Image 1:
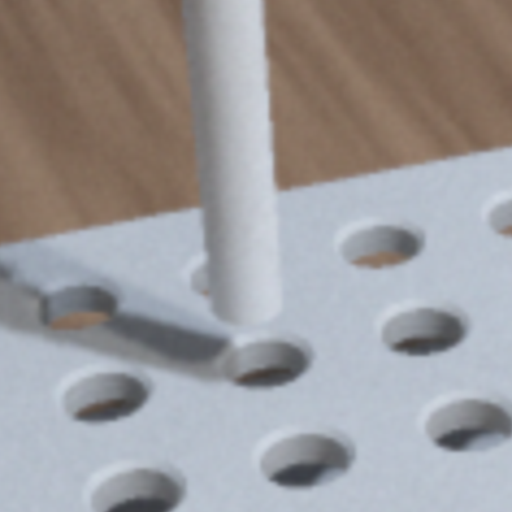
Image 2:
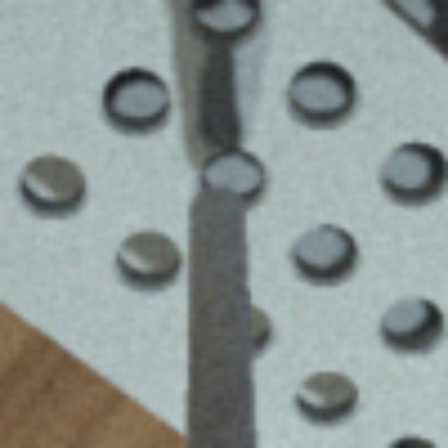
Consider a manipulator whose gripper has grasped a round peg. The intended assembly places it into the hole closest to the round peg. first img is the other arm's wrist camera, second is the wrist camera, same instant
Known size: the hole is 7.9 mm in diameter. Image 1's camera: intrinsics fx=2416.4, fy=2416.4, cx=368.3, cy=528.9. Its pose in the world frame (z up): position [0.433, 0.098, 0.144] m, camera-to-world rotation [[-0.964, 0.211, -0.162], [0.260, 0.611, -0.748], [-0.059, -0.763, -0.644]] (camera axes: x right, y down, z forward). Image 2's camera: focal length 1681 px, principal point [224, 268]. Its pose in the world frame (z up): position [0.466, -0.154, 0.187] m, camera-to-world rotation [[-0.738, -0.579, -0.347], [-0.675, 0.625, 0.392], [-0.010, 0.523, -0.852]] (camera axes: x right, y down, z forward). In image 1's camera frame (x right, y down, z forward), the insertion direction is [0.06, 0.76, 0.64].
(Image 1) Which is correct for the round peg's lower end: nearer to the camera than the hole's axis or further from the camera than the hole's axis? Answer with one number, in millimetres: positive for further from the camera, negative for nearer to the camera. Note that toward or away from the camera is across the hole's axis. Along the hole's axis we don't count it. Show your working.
Image 1: tip at [246, 304], hole at [264, 358]
Image 2: tip at [217, 210], hole at [233, 180]
Let g be the gap along the axis, d the offset away from image 1's camera, and s the offset to the right in image 1
s ≈ -1.1 mm
In image 1 it looks 5.1 mm out along the axis: 0.81 g + 0.59 d = 5.1
In image 2 it looks 3.4 mm out along the axis: 0.48 g - 0.55 d + 0.69 s = 3.4
Solving: g = 7.2 mm, d = -1.3 mm
So: -1.3
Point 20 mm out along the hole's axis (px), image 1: [244, 175]
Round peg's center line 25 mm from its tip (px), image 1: [226, 59]
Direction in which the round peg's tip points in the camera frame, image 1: [0.04, 0.77, 0.64]
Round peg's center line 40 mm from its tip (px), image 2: [221, 422]
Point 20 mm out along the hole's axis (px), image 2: [232, 268]
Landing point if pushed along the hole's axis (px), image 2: [218, 180]
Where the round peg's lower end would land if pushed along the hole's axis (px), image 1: [253, 368]
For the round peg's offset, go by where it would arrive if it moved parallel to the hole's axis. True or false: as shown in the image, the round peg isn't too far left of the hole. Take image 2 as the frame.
False
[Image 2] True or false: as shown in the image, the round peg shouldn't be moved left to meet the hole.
True
